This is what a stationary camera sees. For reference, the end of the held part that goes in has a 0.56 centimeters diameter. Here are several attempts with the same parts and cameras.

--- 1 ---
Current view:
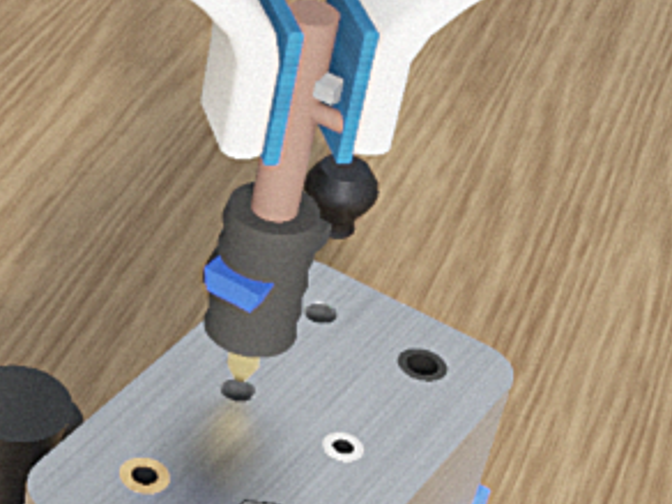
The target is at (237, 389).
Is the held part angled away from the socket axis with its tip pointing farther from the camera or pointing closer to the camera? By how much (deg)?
0°

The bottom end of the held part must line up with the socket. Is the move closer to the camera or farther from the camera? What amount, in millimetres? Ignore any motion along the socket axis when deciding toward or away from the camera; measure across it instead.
0 mm
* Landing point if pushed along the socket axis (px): (237, 389)
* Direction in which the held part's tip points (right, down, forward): [-0.07, 0.79, 0.61]

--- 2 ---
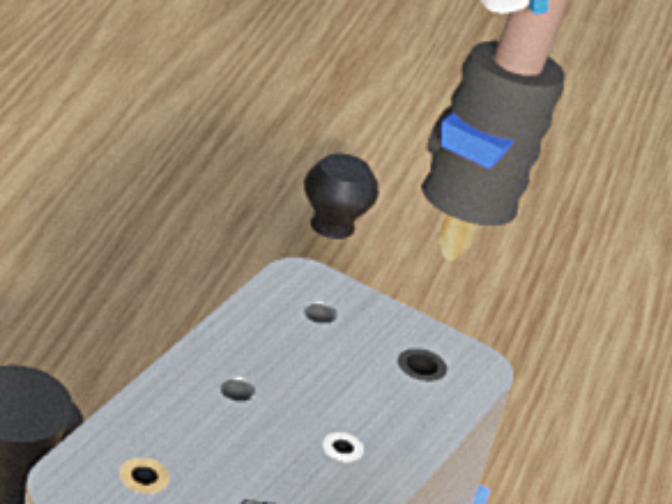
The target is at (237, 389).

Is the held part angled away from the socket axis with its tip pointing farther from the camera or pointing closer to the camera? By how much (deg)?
Closer, 5°

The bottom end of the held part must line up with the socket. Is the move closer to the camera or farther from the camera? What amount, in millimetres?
Closer, 14 mm
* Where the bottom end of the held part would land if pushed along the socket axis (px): (413, 382)
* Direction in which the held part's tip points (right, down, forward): [-0.15, 0.82, 0.55]

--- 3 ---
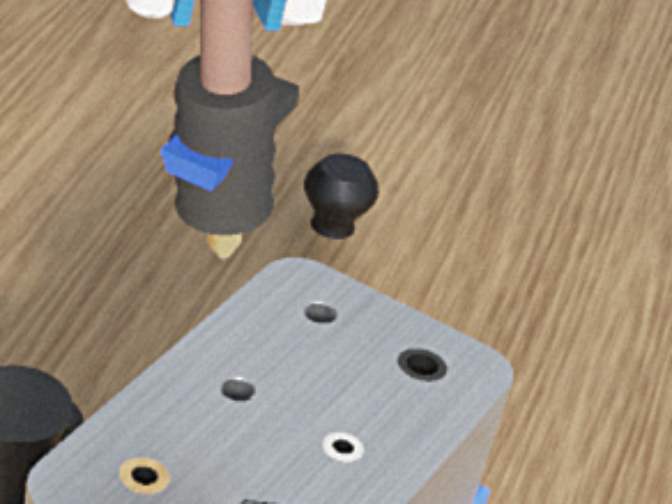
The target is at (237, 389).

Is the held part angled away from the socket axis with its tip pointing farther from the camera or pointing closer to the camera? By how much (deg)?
Farther, 7°

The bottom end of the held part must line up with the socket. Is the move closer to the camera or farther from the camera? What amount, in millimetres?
Closer, 3 mm
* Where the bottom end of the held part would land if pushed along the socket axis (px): (201, 372)
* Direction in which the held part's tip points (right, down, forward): [0.08, 0.73, 0.68]

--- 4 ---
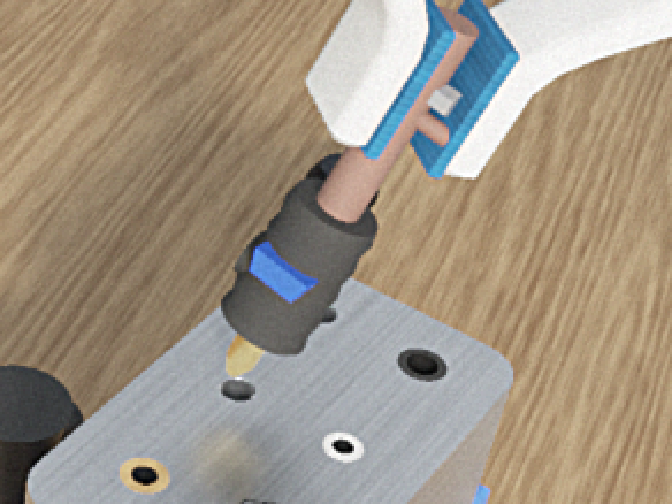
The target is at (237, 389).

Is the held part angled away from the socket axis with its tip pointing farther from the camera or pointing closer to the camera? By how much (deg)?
Closer, 7°

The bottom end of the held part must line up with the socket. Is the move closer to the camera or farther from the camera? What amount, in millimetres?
Farther, 4 mm
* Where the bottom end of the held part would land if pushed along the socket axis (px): (225, 402)
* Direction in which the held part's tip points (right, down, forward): [-0.39, 0.76, 0.53]
